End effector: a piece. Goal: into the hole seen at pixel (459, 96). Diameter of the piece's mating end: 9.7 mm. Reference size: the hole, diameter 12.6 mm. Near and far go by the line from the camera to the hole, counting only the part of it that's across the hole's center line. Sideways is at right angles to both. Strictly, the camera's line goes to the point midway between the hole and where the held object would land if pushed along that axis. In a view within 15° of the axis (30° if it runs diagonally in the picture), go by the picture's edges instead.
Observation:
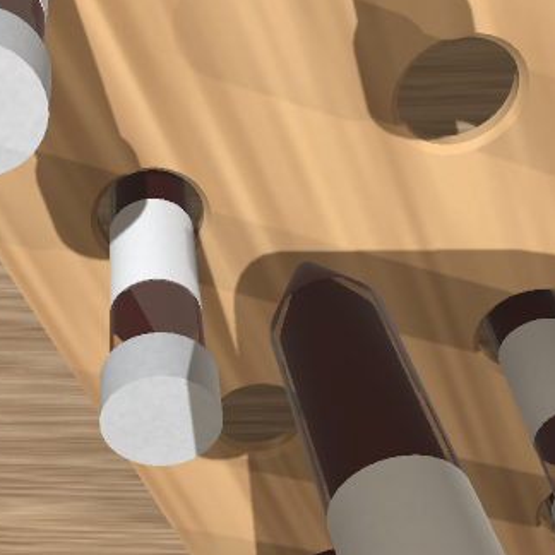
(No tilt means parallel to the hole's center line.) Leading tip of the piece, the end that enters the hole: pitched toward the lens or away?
Away
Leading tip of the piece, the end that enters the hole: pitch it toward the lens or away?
Toward the lens
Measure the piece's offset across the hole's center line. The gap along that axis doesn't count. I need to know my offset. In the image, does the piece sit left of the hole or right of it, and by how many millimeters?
Left of it, 19 mm
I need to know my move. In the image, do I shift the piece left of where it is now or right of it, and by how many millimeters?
Right of it, 19 mm
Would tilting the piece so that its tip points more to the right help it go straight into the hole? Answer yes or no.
yes
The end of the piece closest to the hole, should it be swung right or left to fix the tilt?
It should be swung right.
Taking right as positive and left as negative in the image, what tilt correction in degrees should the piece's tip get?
5°
